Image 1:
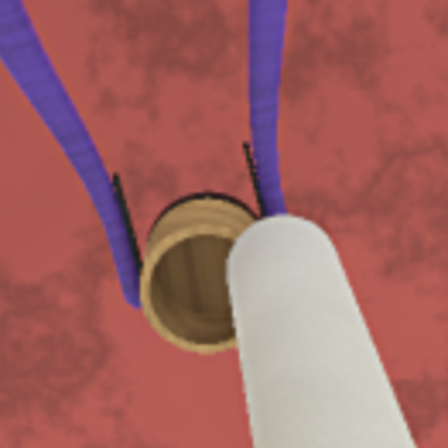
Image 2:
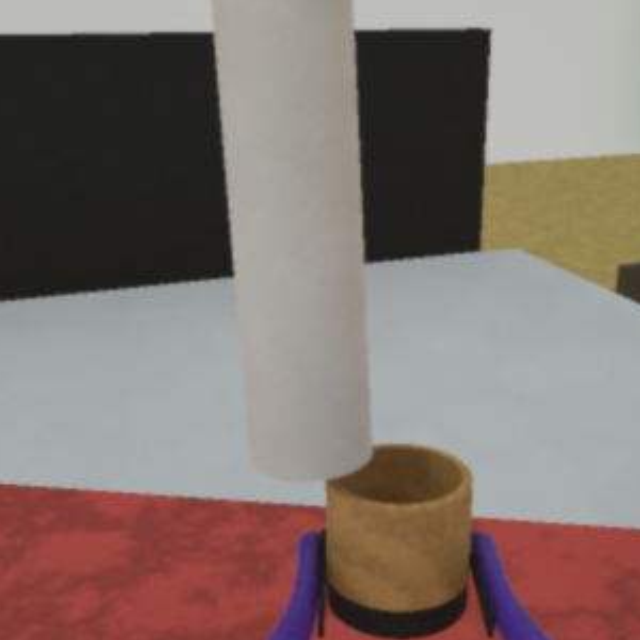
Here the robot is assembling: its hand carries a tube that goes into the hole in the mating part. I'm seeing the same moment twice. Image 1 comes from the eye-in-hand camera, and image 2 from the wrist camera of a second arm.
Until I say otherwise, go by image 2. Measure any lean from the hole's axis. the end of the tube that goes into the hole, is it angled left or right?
right
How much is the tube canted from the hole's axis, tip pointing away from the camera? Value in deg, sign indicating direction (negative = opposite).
-1
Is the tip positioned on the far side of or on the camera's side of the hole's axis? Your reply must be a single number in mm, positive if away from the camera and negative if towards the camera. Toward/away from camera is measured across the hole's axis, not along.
-2
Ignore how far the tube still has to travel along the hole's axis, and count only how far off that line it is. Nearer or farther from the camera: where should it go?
farther
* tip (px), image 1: (282, 269)
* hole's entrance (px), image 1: (206, 290)
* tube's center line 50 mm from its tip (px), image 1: (310, 369)
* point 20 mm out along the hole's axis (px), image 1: (205, 326)
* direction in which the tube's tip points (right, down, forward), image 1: [-0.06, -0.26, 0.96]
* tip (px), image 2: (311, 454)
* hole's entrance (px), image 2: (399, 473)
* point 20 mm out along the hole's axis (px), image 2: (401, 366)
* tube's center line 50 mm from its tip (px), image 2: (292, 160)
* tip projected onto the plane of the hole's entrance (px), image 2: (311, 479)
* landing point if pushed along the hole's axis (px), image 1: (281, 262)
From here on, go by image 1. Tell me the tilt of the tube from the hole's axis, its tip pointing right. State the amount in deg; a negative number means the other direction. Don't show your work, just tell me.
-3
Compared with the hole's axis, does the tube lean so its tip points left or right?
left
